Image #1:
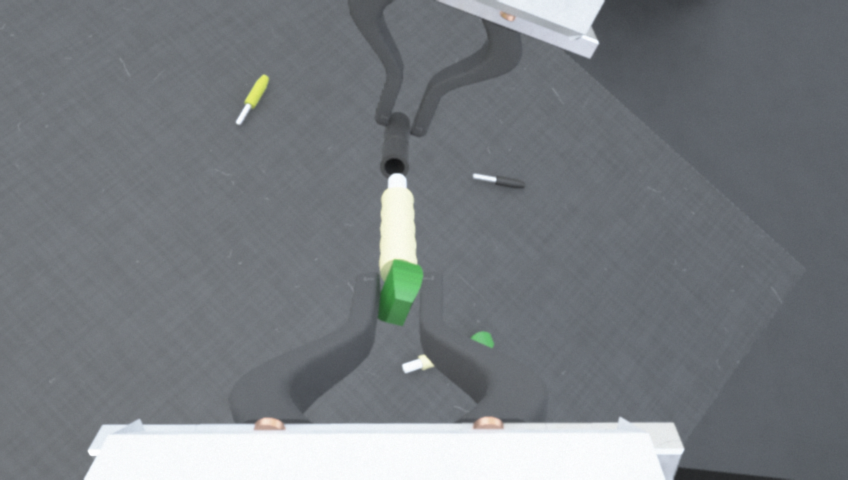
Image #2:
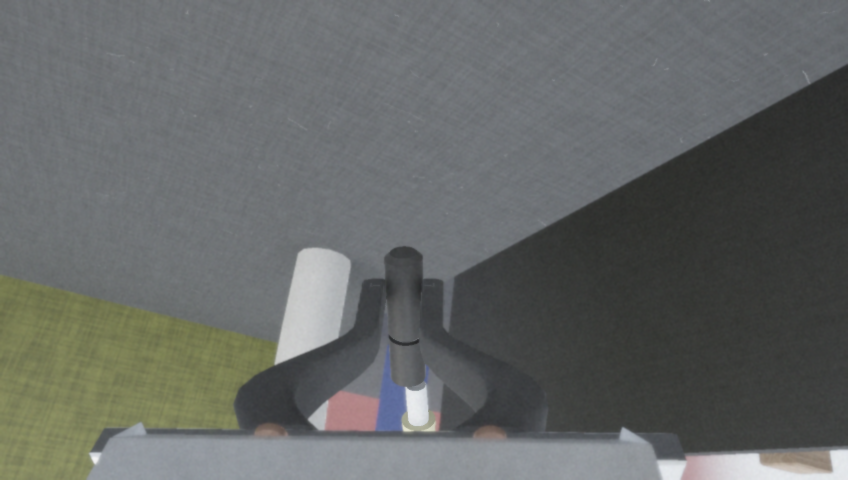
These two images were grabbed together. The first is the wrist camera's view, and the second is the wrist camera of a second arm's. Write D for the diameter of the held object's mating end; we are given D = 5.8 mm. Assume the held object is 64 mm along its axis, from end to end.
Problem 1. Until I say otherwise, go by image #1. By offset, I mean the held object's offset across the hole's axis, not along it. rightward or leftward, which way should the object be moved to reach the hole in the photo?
leftward

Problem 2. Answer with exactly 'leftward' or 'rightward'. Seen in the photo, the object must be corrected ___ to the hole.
leftward

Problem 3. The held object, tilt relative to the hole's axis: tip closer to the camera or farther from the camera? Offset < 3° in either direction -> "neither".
neither

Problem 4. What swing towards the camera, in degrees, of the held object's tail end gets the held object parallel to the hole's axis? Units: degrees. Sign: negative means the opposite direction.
0

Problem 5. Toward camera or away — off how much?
2.4 mm away from the camera.

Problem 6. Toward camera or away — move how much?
2.4 mm toward the camera.
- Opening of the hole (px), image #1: (394, 167)
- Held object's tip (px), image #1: (397, 181)
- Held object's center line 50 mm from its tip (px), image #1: (398, 276)
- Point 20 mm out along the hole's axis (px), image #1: (391, 198)
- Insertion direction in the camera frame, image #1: [0.00, -0.58, 0.82]
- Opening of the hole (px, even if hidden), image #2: (408, 375)
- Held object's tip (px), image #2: (415, 384)
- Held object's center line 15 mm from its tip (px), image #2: (419, 426)
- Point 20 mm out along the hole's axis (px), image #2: (410, 431)
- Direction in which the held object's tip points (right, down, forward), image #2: [-0.06, -0.90, -0.43]
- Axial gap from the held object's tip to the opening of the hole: 4.8 mm
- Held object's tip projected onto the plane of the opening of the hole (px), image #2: (415, 370)
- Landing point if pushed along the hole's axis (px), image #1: (397, 174)

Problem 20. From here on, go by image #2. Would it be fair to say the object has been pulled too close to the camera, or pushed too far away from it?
pushed

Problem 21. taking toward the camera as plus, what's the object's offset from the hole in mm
-1.9 mm
